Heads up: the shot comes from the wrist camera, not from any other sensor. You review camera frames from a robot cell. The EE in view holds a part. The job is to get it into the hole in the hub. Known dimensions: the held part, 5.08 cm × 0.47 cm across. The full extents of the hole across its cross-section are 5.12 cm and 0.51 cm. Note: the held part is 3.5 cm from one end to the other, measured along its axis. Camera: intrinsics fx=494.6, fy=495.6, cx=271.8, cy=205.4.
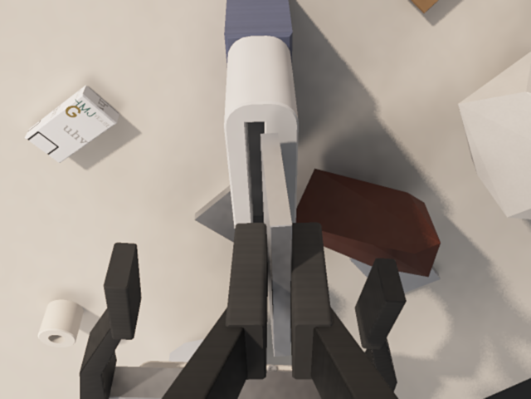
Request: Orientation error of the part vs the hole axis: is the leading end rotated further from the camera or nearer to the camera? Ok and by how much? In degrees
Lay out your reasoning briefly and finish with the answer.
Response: Leading end at (271, 204)
30 mm back along its center line: (279, 284)
If it were straight, that would be at (275, 289)
The difference has a component of 4.6 px nearer to the camera
At about 2.29 px/mm, that's 4.6 / 2.29 = 2.0 mm
Its rear end leans asin(2.0 / 30) = 4° that way, so its leading end points further from the camera
Answer: further, 4°
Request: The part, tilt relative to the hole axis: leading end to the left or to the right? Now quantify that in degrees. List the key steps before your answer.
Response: Leading end at (271, 204)
30 mm back along its center line: (279, 284)
If it were straight, that would be at (275, 289)
The difference has a component of 5.0 px to the right
At about 3.94 px/mm, that's 5.0 / 3.94 = 1.3 mm
Its rear end leans asin(1.3 / 30) = 2° that way, so its leading end points to the left
Answer: left, 2°
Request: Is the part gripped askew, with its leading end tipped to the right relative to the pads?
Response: no
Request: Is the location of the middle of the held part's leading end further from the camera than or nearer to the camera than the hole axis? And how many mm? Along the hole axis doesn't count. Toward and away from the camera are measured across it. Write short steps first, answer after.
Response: Leading end at (271, 204), hole at (258, 191)
Gap along the axis ≈ 5.6 mm
Pushed straight in, it lands at (270, 191)
Its miss has a component of 0.5 px further from the camera
Scale that way ≈ 2.36 px/mm
Offset = 0.5 / 2.36 = 0.2 mm
Answer: further, 0.2 mm
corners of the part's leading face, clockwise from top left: (260, 133), (278, 132), (279, 261), (265, 262)
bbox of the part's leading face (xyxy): [260, 132, 279, 262]
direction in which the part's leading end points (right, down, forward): [-0.08, -0.67, 0.74]
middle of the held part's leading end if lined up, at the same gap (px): (258, 204)
